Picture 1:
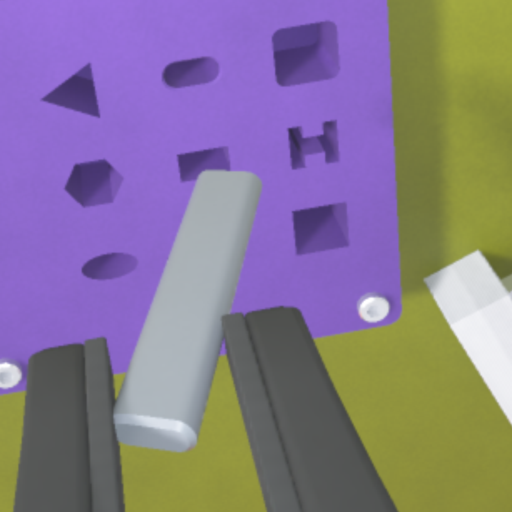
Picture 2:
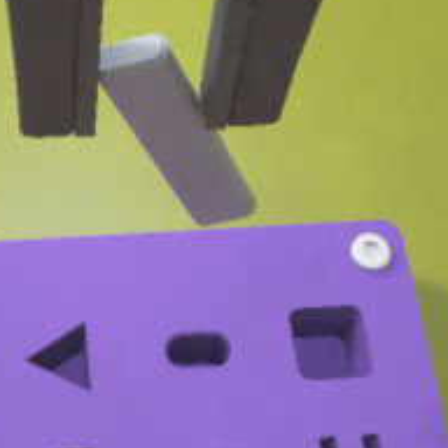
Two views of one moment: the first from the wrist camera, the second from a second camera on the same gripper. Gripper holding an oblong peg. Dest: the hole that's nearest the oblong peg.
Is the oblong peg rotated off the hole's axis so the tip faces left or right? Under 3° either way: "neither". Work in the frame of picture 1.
right

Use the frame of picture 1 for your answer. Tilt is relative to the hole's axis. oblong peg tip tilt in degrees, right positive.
21

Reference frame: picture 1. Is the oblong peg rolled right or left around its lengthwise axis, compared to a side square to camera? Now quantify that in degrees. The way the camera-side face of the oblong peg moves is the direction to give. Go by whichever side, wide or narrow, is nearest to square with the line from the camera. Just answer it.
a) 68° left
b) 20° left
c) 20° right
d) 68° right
b

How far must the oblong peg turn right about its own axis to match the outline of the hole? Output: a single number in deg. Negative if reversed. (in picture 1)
0

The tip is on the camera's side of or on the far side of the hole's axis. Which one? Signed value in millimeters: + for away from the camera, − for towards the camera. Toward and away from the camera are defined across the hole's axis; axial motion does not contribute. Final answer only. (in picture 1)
-4.4

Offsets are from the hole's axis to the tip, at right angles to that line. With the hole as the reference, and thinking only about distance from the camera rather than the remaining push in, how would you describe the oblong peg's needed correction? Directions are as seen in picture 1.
Further from the camera
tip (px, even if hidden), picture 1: (230, 180)
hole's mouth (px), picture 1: (191, 73)
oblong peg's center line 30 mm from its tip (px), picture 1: (172, 367)
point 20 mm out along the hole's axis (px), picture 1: (213, 139)
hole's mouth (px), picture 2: (199, 349)
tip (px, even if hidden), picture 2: (224, 210)
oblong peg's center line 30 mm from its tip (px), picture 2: (151, 92)
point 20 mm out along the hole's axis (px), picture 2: (215, 296)
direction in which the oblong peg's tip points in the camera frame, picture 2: [0.37, 0.49, 0.79]
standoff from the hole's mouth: 36.3 mm
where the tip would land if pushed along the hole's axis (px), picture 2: (193, 320)
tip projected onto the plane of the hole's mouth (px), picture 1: (186, 50)

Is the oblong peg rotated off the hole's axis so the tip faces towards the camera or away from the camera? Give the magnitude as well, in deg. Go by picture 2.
away, 8°

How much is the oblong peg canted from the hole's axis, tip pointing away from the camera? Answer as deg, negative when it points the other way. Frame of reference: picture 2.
8
